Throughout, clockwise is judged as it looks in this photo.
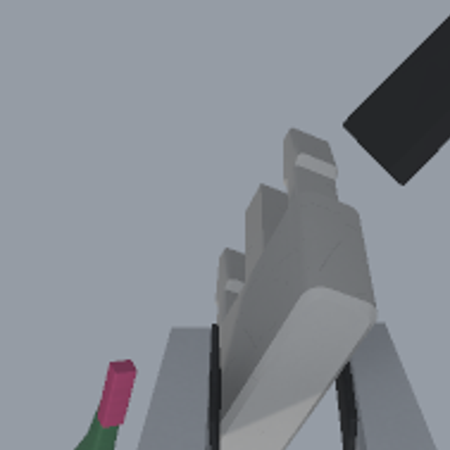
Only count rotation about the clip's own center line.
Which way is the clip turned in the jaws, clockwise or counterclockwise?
Clockwise
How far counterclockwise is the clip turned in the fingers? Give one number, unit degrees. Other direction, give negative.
-26
